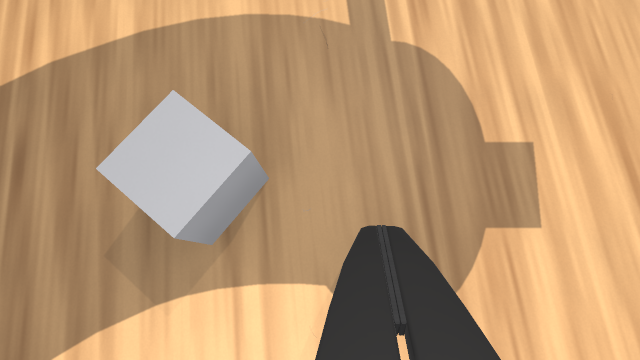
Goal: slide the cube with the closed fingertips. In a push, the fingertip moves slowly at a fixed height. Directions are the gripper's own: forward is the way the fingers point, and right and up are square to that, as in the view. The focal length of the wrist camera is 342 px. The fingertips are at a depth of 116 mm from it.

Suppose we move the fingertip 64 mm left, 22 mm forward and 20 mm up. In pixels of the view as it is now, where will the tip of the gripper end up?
[201, 147]

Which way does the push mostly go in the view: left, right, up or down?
left

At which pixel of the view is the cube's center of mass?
[194, 174]

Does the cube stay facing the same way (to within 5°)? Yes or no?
No
